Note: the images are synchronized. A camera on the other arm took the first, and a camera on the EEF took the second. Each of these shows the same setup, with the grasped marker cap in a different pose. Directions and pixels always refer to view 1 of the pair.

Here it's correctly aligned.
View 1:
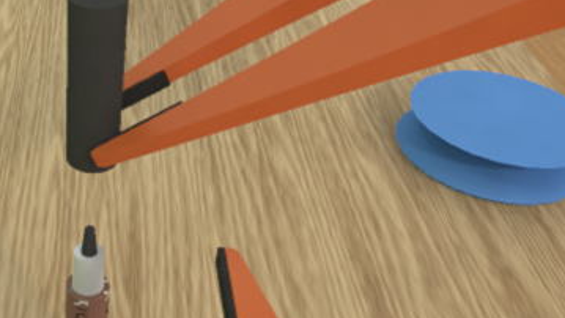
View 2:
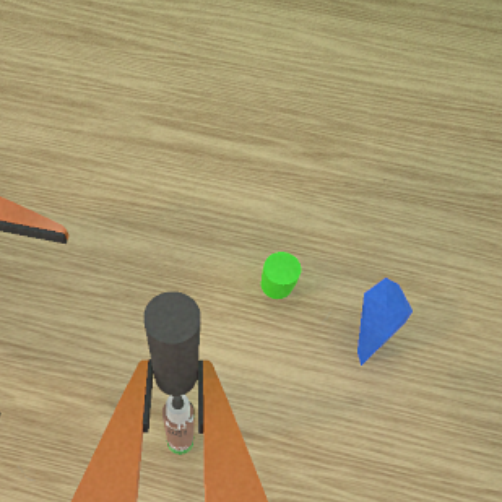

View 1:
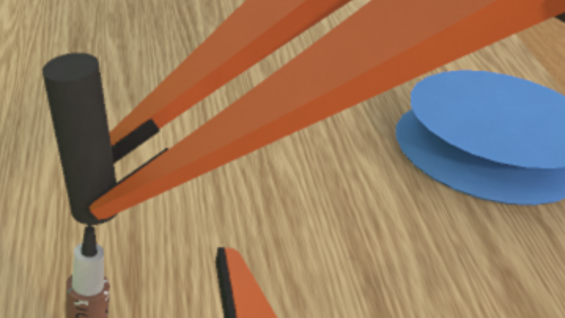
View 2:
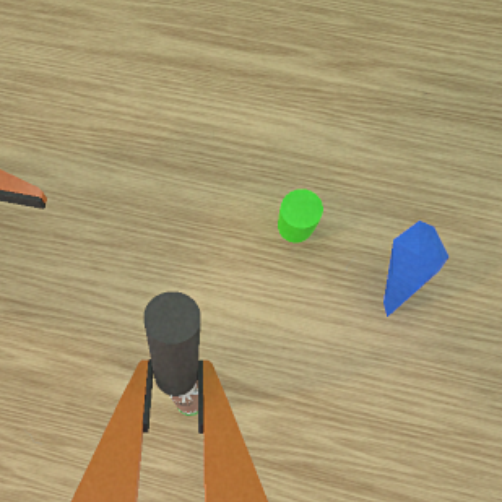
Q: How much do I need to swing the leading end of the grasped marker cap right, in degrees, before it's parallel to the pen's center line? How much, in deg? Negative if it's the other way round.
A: -10
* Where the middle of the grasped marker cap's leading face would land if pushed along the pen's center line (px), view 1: (95, 228)

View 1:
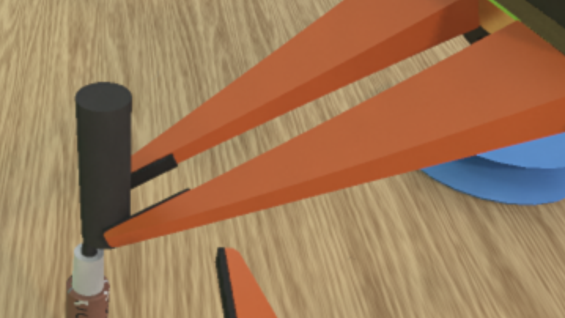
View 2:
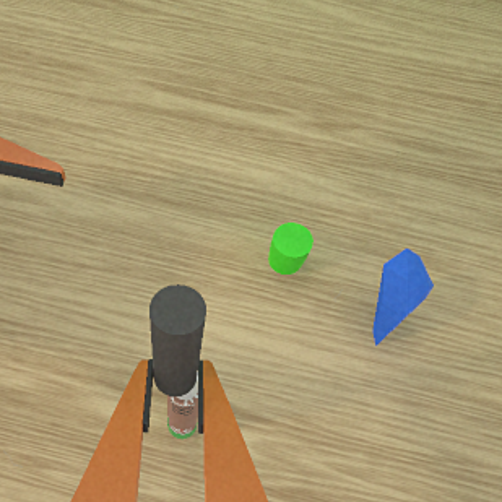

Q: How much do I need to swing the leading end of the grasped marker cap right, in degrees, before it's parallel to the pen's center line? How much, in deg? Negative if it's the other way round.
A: -3

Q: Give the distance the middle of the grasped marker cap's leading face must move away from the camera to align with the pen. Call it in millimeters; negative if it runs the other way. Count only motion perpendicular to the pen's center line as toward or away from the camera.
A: 2.6
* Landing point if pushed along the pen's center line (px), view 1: (105, 235)

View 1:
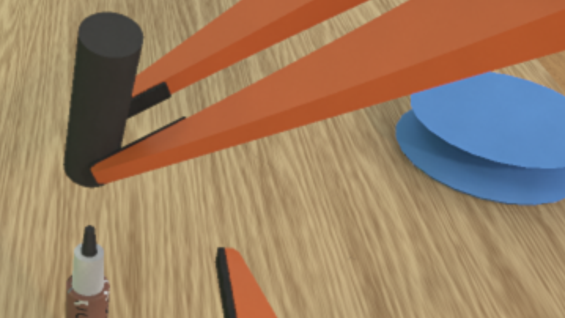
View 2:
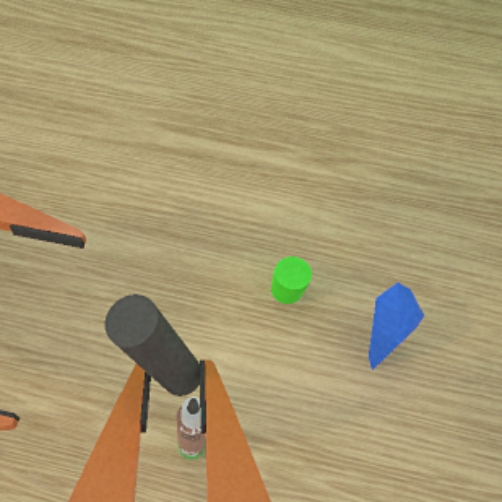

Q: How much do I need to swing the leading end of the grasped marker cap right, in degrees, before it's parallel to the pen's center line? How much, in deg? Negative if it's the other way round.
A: 5

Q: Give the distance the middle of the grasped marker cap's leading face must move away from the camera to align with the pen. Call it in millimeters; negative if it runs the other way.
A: 4.3
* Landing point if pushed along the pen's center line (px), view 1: (87, 238)
